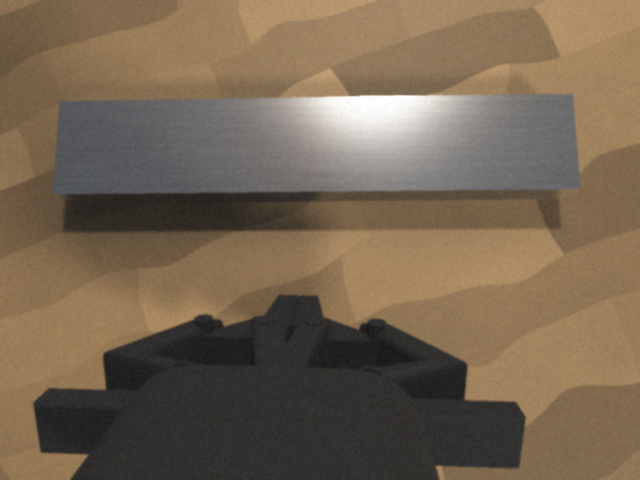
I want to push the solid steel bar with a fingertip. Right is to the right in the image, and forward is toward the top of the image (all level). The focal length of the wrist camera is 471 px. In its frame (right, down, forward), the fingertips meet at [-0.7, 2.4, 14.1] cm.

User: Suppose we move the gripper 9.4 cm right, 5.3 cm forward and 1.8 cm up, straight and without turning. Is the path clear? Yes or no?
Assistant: Yes

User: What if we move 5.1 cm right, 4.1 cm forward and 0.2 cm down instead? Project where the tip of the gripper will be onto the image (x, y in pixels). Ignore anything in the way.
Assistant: [462, 186]

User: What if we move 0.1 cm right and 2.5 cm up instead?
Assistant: [293, 325]
